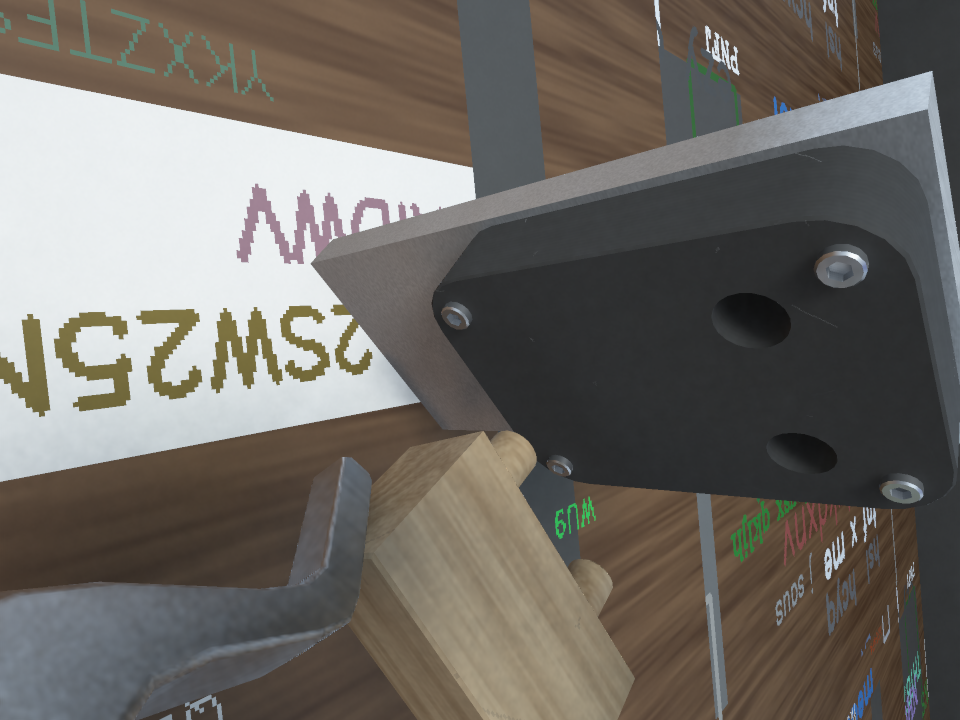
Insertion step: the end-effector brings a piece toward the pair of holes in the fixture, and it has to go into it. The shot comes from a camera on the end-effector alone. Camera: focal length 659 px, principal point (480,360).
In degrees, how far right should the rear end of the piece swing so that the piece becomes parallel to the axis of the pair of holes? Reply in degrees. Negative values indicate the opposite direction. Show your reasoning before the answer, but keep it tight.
Leading end at (555,513)
20 mm back along its center line: (478,627)
If it were straight, that would be at (492,653)
The difference has a component of 17.5 px left
At about 8.63 px/mm, that's 17.5 / 8.63 = 2.0 mm
Its rear end leans asin(2.0 / 20) = 6° that way, so its leading end points right
=> 6
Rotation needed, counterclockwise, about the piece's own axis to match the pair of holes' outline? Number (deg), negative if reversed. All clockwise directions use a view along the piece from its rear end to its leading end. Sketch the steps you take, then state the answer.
Across its leading end, its midline runs from (504,429) to (602,591)
Matched to the pair of holes, that would run from (519,427) to (587,589)
So it's rolled about 10° counterclockwise
=> -10
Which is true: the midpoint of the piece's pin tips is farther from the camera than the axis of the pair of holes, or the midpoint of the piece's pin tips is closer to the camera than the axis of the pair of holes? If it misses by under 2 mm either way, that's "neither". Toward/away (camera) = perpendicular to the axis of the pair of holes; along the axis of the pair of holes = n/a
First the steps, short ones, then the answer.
Leading end at (555,513), pair of holes at (777,392)
Gap along the axis ≈ 13.7 mm
Pushed straight in, it lands at (590,435)
Its miss has a component of 102.1 px farther from the camera
Scale that way ≈ 4.58 px/mm
Offset = 102.1 / 4.58 = 22.3 mm
=> Farther
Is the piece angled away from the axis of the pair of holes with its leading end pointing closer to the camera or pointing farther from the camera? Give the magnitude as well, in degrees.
14 degrees farther
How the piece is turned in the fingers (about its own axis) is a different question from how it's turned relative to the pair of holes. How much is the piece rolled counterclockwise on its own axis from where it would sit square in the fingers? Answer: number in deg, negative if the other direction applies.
0
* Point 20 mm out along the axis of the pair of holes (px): (738,546)
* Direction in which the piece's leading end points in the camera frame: [0.52, -0.50, 0.69]
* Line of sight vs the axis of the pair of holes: 49 degrees
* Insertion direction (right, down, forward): [0.44, -0.71, 0.56]
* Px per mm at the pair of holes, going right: 9.7
